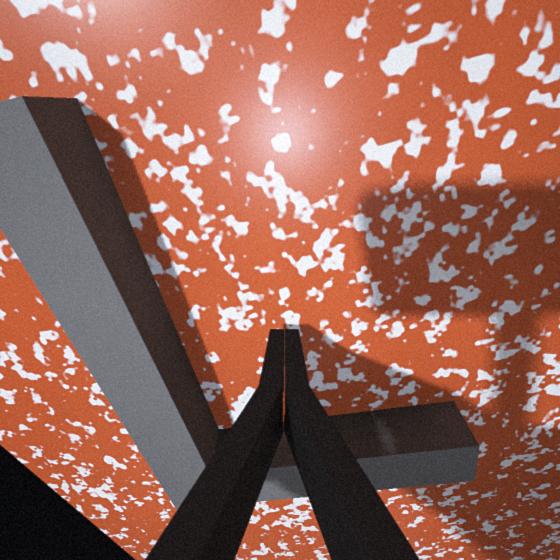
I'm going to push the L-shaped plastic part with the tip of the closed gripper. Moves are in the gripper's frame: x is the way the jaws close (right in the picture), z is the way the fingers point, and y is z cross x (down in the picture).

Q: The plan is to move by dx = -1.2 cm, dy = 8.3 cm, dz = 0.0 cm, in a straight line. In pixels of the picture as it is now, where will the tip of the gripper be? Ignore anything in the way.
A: (258, 490)

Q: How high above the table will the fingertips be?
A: 0.8 cm

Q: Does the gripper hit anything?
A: Yes.

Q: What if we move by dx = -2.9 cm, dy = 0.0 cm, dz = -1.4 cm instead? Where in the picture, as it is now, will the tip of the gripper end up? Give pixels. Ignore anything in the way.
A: (189, 381)

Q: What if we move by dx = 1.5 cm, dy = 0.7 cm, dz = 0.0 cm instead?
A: (326, 367)

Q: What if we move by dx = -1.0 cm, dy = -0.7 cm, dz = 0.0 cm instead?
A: (254, 334)

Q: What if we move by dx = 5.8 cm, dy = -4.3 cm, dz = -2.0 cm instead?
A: (541, 266)
